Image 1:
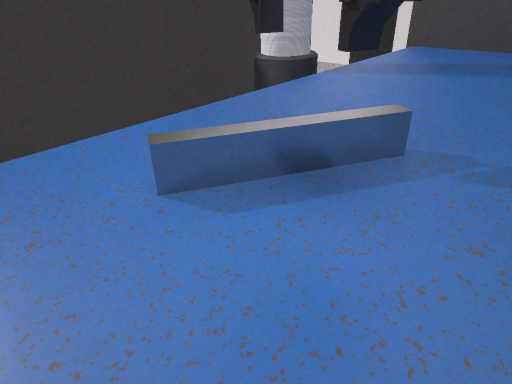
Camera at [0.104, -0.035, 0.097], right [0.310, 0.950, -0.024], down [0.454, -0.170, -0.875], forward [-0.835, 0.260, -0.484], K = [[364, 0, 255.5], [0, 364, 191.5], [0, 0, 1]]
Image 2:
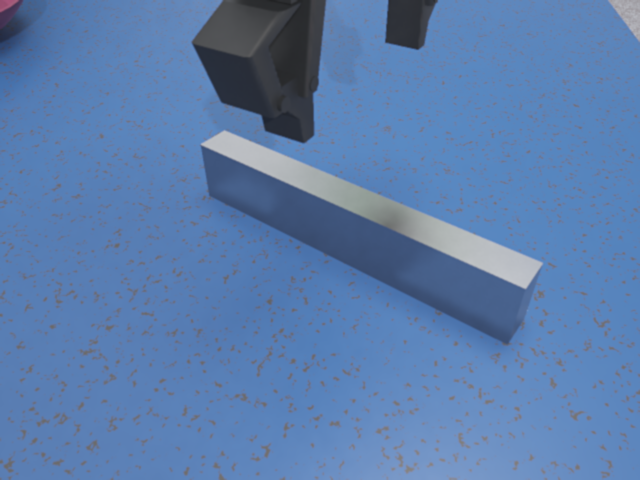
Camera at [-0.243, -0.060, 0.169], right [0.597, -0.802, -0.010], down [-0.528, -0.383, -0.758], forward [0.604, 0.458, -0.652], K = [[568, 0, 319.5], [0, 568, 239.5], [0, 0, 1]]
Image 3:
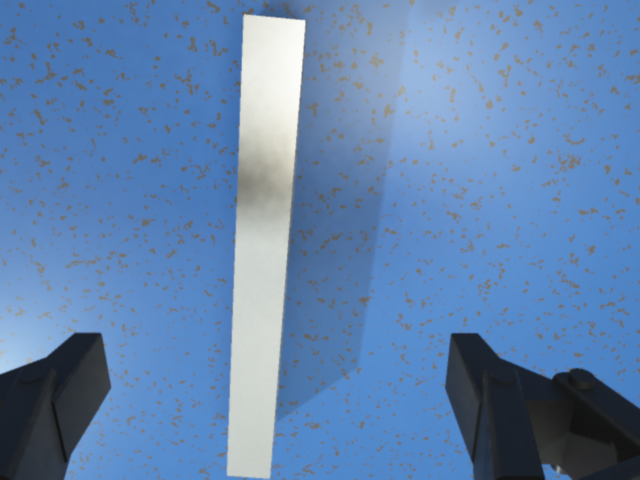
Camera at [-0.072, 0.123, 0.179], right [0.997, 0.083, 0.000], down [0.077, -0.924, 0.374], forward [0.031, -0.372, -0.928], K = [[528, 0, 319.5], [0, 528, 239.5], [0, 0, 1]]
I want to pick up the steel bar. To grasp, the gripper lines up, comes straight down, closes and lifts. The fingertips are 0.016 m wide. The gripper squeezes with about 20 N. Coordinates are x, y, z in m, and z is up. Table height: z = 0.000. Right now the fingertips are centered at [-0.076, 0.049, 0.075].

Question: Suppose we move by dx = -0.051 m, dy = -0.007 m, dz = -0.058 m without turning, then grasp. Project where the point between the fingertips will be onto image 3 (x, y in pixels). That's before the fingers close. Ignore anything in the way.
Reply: [137, 268]

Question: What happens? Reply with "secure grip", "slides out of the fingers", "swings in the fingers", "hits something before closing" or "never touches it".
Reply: hits something before closing
